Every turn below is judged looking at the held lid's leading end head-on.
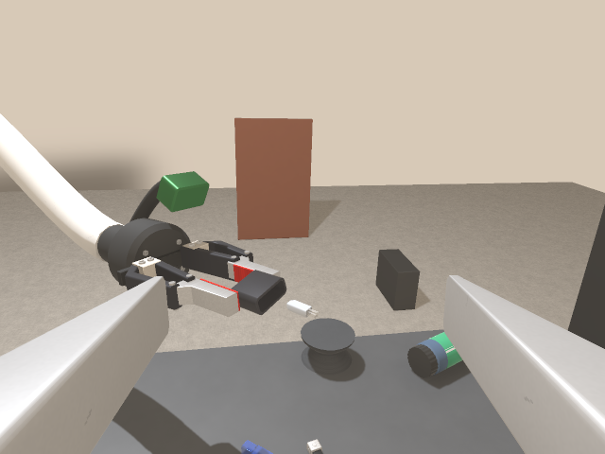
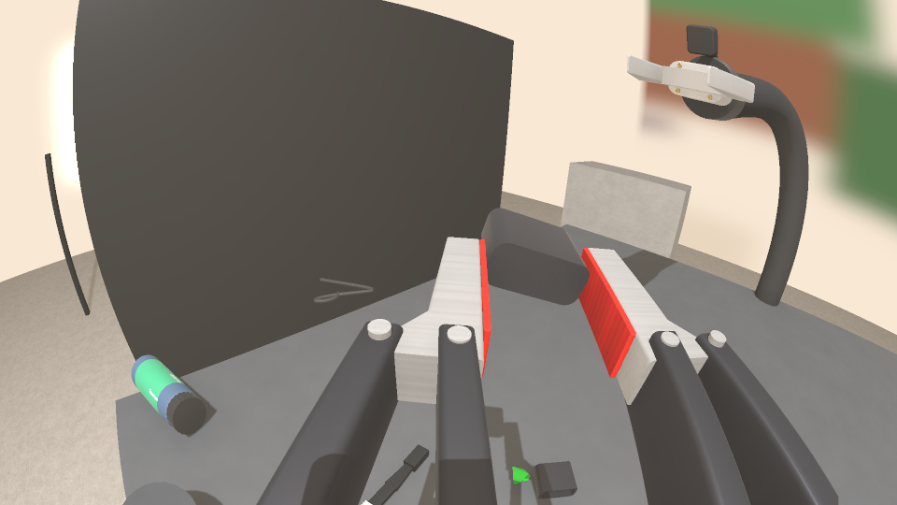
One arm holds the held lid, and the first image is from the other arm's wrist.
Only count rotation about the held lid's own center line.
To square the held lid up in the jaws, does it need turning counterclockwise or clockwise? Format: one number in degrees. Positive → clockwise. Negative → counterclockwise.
14
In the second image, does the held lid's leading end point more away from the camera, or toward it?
Away
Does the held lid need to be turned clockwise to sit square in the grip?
Yes
